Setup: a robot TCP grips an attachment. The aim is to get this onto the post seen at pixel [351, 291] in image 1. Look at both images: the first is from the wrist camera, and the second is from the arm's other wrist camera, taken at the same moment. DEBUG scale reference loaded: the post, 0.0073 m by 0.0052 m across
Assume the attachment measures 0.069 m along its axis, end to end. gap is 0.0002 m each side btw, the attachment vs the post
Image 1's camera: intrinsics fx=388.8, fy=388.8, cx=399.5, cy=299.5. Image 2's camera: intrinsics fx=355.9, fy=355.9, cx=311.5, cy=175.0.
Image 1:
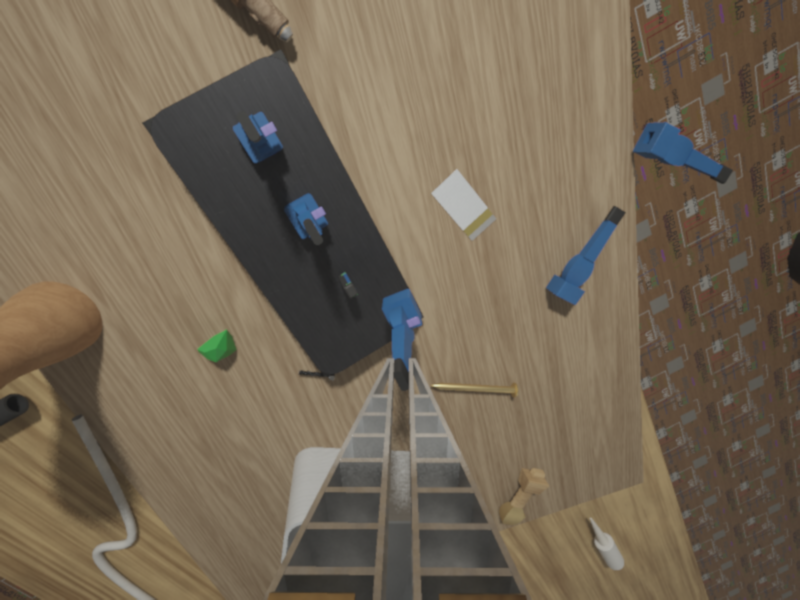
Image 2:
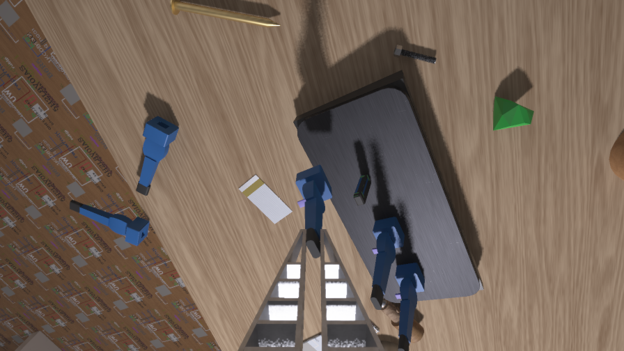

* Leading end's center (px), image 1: [402, 306]
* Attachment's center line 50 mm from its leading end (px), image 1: [401, 355]
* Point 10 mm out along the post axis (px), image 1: [354, 297]
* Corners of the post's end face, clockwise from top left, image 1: [344, 288], [352, 284], [358, 294], [350, 298]
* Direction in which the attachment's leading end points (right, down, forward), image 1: [0.01, -0.43, 0.90]
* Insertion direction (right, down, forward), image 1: [-0.27, -0.31, 0.91]
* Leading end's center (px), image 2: [314, 181]
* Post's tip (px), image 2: [358, 200]
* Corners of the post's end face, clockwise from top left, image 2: [353, 197], [360, 195], [364, 204], [357, 206]
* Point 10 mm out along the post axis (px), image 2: [355, 210]
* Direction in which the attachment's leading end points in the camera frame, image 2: [0.01, -0.43, 0.90]
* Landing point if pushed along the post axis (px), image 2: [315, 179]
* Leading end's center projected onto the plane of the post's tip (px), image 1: [401, 305]
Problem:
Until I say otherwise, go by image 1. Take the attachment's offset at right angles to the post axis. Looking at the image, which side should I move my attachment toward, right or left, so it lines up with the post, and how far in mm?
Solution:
Left, 28.5 mm
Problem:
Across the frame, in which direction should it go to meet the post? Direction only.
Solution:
left
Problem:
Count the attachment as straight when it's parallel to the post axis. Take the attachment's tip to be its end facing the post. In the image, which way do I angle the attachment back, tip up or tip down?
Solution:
Tip down
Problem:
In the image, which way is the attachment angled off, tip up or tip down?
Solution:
Tip up
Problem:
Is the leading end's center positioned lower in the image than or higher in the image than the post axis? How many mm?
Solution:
Lower, 10.9 mm
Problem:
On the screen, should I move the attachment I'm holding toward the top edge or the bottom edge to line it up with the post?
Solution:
top
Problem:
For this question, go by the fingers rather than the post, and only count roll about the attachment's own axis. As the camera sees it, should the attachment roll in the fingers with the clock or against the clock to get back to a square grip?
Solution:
with the clock
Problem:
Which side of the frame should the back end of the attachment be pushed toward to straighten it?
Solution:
Right
